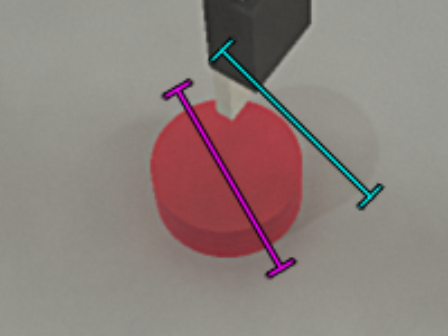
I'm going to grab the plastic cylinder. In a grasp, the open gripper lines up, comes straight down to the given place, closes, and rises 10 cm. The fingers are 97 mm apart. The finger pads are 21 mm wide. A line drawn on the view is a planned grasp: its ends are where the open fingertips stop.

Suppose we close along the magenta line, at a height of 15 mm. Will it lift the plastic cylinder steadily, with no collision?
Yes
